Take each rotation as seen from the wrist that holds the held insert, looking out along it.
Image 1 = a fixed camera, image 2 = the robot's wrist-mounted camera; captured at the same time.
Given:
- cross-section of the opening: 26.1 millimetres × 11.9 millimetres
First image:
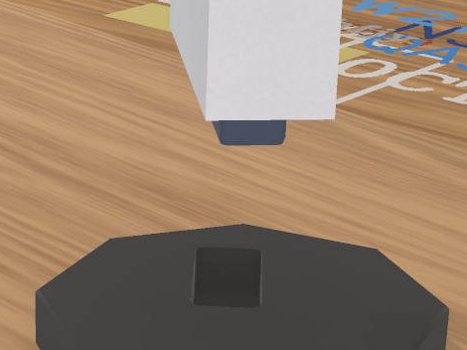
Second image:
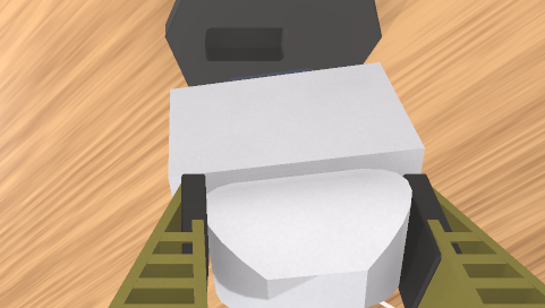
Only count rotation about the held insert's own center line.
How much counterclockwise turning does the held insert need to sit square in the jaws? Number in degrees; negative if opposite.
-9

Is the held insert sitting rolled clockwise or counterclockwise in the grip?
Counterclockwise

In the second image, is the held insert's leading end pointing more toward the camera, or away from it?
Away
